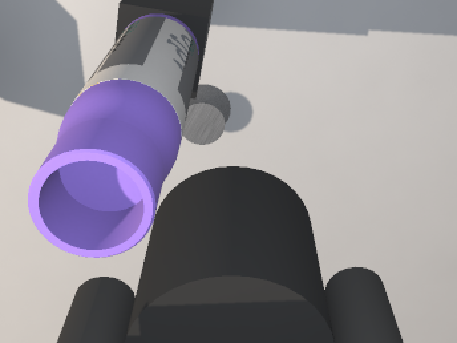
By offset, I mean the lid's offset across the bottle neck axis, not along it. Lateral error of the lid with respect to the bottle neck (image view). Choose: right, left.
Right
